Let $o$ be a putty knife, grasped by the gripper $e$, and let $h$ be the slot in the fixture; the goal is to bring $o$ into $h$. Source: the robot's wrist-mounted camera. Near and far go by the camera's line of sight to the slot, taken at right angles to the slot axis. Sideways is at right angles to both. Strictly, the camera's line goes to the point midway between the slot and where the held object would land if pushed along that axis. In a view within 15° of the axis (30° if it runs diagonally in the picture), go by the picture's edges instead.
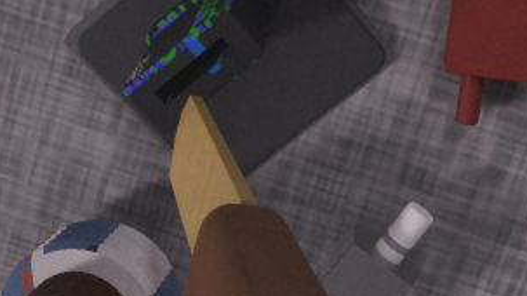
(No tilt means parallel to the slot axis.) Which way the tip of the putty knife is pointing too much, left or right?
It points too much to the left.

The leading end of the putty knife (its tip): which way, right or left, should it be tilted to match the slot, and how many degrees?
Right, 12°

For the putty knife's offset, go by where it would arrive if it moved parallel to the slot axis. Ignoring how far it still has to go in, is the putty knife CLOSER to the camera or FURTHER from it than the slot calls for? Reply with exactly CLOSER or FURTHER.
FURTHER

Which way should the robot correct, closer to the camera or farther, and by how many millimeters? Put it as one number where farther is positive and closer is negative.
-11.9 mm

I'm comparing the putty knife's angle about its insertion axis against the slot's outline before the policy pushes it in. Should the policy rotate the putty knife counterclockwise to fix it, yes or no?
No.

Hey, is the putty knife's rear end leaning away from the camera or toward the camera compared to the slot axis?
Toward

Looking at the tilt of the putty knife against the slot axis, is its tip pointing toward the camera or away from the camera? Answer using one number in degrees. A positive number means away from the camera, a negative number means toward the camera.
9

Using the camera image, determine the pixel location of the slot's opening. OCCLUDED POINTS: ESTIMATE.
(192, 71)

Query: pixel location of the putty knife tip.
(181, 125)

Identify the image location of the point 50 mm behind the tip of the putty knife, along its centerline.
(216, 217)

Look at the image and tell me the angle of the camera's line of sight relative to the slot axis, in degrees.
19 degrees

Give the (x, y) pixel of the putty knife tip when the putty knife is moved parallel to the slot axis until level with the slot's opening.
(181, 123)

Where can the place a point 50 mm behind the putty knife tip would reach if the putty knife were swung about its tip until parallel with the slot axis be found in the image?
(137, 244)
